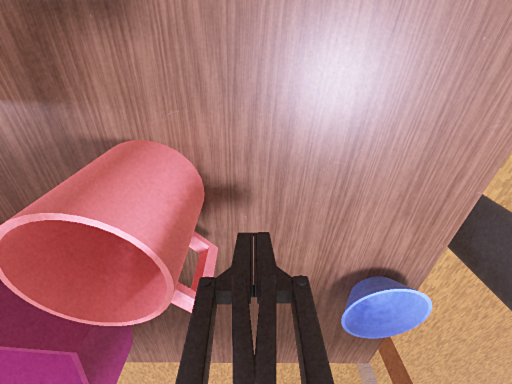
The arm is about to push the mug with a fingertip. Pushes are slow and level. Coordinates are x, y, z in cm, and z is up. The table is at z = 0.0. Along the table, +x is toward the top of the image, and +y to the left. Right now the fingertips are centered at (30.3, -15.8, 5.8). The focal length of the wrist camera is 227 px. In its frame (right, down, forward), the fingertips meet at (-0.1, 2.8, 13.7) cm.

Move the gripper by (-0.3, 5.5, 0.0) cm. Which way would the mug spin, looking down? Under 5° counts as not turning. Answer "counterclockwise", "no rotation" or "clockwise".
no rotation

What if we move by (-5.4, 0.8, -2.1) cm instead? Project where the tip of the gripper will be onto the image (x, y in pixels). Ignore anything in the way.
(243, 270)

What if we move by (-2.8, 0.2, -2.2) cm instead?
(251, 245)
